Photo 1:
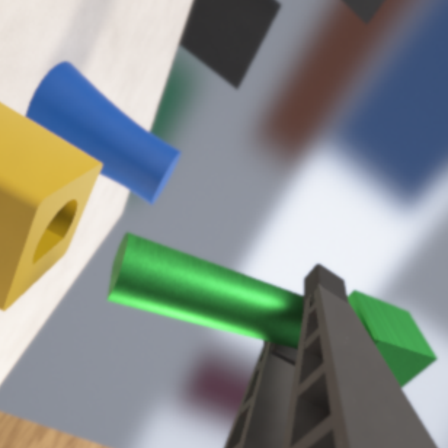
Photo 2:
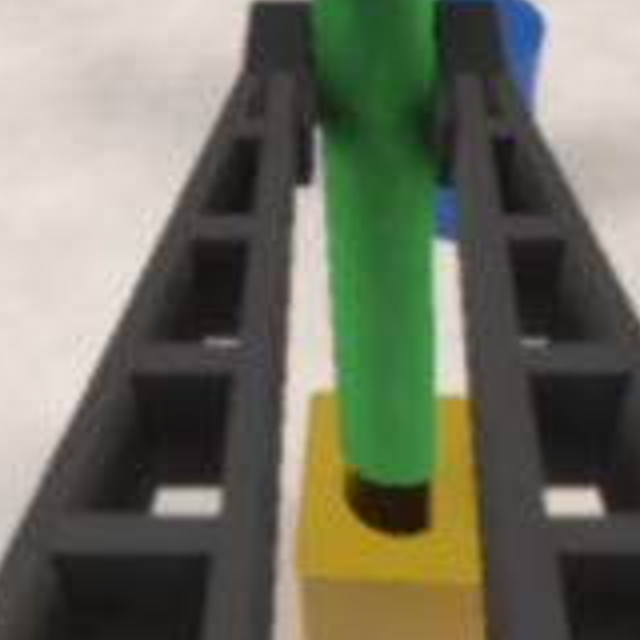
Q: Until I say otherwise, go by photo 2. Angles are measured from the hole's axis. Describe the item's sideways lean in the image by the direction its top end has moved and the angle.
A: Left, 3.2°
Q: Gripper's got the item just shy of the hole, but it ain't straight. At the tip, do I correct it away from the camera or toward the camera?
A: Away
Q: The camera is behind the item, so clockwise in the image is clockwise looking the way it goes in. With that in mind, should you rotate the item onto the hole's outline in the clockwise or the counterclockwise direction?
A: Rotate it in the clockwise direction.
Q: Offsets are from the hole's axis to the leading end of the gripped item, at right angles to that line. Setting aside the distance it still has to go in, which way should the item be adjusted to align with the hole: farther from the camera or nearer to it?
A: Farther
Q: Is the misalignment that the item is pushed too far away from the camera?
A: No
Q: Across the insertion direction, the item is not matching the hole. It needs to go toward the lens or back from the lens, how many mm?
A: Back from the lens, 1.4 mm.
